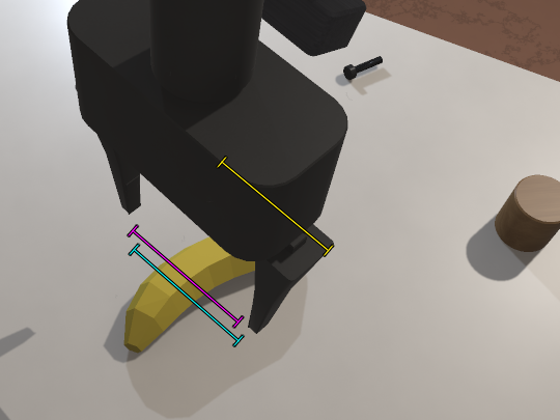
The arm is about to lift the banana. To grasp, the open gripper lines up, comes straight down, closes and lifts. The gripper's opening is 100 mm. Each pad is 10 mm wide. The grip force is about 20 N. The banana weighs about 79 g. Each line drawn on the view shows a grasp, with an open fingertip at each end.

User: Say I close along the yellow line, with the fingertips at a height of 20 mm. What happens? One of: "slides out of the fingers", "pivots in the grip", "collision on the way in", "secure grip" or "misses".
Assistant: misses
